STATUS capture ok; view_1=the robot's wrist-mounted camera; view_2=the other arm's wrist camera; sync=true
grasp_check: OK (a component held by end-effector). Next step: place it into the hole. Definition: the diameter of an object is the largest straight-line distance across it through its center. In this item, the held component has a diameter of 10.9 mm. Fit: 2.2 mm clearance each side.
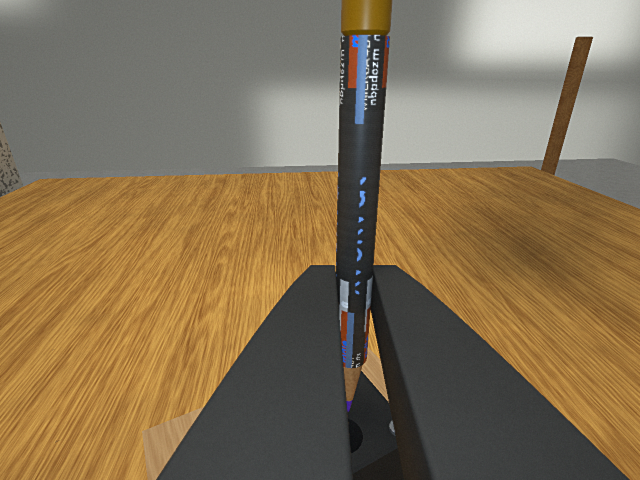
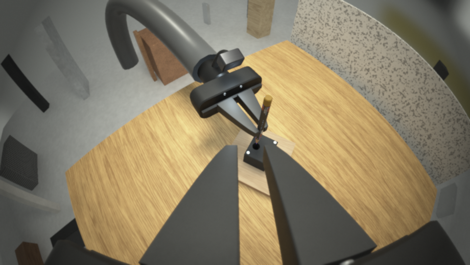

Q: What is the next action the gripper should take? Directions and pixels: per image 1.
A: Shift the component 1.6 mm left. Then slide it straight in.
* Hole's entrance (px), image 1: (342, 435)
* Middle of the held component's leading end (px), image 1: (347, 410)
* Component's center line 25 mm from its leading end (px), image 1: (350, 356)
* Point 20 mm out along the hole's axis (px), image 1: (343, 397)
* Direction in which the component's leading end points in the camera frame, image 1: [0.00, 0.90, 0.43]
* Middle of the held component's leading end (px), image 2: (256, 143)
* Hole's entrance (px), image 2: (256, 146)
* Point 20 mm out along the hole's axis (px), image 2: (257, 141)
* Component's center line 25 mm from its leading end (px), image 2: (258, 137)
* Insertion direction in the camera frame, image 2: [-0.01, 0.49, 0.87]
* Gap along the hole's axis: 13.5 mm
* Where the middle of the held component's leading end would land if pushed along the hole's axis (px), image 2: (255, 146)
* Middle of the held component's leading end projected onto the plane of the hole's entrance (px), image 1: (346, 435)

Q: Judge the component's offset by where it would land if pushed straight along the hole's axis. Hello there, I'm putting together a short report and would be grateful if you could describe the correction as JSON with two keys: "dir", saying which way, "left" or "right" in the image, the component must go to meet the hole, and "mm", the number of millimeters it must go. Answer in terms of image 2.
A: {"dir": "right", "mm": 1.1}

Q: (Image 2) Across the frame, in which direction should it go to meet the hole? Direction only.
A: right
